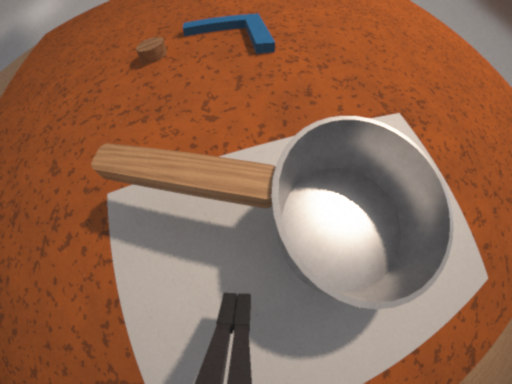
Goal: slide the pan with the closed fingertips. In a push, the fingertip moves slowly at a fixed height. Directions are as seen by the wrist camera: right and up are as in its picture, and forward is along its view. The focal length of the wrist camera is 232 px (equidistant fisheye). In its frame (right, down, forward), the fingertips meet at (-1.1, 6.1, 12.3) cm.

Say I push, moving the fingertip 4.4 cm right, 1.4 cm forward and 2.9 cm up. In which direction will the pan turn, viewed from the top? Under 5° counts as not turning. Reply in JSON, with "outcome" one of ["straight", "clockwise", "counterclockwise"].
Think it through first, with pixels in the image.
The push goes from (237, 298) to (310, 244).
In the image, it goes mostly right.
The center of mass is at (343, 215). Projected to the push's height, it's at (347, 212).
The push's line passes through the center of mass.
Pushing right, through the center of mass, slides it with almost no turn.
Answer: {"outcome": "straight"}
